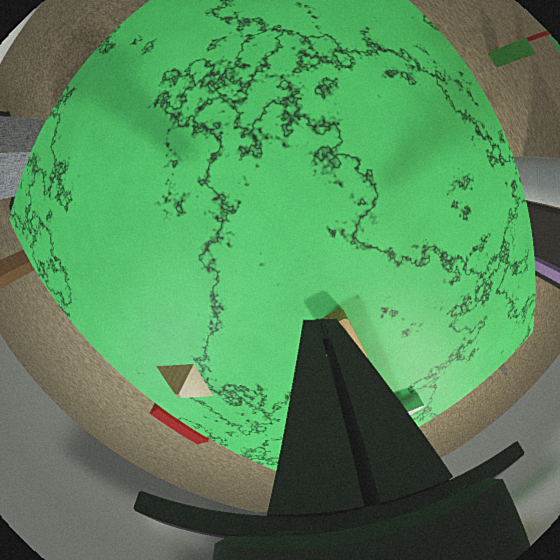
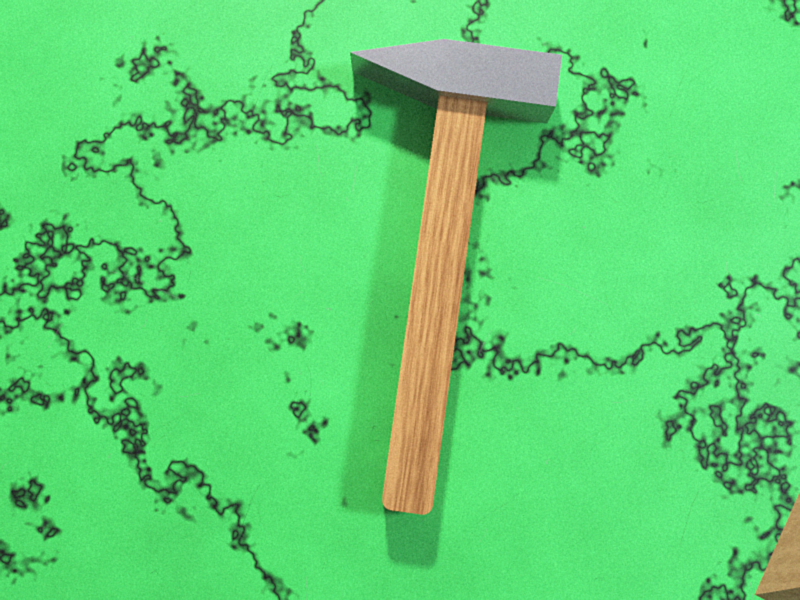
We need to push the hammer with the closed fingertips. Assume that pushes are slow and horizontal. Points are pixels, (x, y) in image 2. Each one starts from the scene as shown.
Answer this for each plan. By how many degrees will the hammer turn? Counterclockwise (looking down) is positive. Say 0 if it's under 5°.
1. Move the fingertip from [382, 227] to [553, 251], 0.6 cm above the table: 46
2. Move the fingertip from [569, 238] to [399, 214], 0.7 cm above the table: -33
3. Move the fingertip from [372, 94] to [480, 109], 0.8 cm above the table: 0
